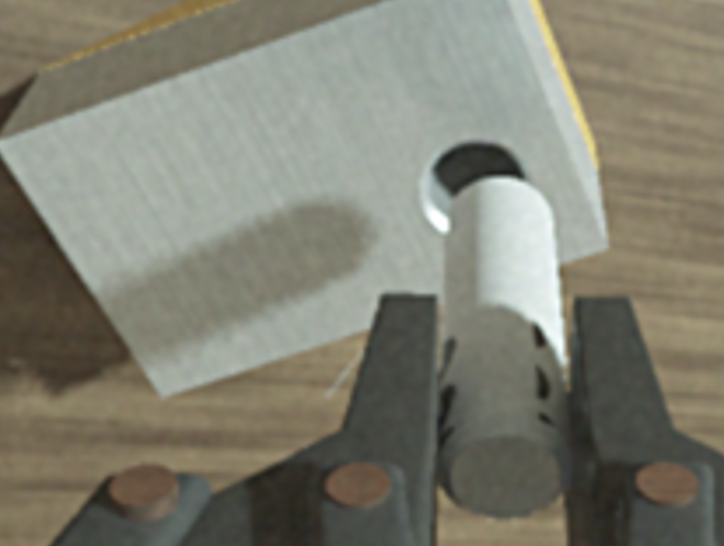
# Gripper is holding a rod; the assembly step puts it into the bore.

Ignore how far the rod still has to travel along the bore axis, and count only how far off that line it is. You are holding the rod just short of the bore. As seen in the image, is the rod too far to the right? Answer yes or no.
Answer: Yes
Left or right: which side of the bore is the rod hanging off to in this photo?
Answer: right
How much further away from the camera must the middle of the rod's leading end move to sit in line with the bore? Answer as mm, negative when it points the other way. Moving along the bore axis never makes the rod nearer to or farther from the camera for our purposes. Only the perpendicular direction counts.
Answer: 3.9
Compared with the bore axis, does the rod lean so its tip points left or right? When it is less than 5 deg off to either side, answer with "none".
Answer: none
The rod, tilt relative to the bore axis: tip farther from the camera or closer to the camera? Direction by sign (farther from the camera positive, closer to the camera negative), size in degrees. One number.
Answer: 0
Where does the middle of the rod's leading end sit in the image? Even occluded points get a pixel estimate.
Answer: (498, 219)
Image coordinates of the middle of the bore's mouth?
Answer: (476, 190)
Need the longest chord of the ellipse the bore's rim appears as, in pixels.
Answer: 100
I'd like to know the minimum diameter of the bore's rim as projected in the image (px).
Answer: 87
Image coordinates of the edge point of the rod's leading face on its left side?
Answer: (457, 219)
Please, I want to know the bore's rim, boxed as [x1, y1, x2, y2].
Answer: [426, 145, 526, 233]
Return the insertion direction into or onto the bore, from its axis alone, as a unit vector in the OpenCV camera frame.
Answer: [-0.08, -0.53, 0.84]
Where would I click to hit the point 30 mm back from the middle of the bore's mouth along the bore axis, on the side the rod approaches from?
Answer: (475, 318)
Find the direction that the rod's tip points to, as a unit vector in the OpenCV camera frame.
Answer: [-0.08, -0.53, 0.84]
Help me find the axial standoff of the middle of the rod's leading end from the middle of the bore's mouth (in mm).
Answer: 14.6
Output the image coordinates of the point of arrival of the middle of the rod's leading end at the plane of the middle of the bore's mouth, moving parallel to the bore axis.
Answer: (497, 163)
